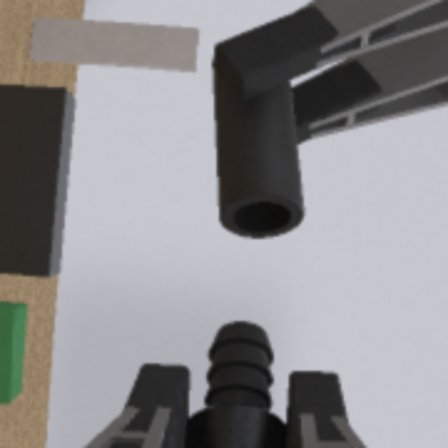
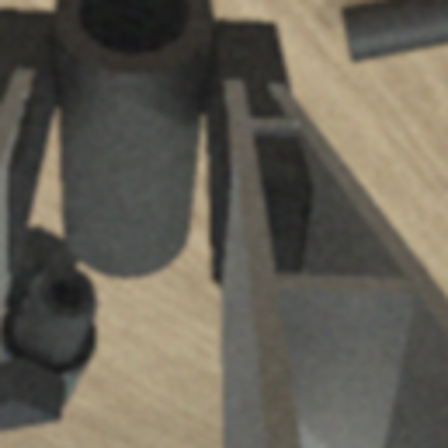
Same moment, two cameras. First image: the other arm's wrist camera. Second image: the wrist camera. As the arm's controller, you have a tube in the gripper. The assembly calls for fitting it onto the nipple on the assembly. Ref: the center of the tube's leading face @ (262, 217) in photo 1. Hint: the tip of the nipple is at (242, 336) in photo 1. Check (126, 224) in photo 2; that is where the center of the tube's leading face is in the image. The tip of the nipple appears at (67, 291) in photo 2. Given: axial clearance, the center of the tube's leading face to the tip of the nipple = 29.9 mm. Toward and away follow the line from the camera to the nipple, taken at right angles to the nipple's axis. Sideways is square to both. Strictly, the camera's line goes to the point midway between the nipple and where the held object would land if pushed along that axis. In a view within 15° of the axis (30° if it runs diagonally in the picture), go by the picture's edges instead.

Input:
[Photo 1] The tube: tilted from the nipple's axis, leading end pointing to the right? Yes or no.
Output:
Yes
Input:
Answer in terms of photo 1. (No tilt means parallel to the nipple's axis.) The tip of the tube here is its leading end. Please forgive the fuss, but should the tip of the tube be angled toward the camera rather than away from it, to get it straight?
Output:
Yes
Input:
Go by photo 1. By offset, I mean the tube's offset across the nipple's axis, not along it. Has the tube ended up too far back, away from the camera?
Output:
Yes
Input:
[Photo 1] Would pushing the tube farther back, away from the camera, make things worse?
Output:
Yes
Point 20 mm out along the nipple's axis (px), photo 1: (246, 246)
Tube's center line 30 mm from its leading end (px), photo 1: (252, 98)
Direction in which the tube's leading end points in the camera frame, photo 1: [0.01, 0.91, -0.41]
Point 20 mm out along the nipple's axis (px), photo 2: (92, 235)
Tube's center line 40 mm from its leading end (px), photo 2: (133, 13)
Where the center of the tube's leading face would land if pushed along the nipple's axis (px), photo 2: (83, 310)
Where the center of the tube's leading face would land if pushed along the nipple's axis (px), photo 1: (257, 345)
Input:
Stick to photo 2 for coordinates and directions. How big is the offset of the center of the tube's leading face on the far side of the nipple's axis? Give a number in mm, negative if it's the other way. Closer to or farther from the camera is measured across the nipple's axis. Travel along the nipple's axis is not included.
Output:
-1.6
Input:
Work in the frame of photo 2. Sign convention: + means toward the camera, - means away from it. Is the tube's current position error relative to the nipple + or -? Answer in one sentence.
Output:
The error is +.
